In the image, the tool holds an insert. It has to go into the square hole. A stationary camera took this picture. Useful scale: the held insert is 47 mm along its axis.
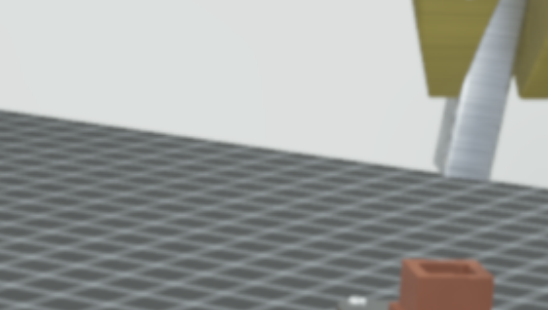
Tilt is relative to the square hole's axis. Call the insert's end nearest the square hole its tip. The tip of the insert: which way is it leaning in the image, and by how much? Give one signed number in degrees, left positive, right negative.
7°

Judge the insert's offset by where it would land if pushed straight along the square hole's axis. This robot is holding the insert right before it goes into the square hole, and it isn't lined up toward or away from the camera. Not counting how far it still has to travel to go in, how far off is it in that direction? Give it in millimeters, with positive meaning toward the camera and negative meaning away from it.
+5.5 mm

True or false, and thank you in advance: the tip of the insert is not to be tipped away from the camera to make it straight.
True

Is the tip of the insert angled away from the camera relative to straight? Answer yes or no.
yes

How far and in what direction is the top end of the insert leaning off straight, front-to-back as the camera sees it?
4° toward the camera

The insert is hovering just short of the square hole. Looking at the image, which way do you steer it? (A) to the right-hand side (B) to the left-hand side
B
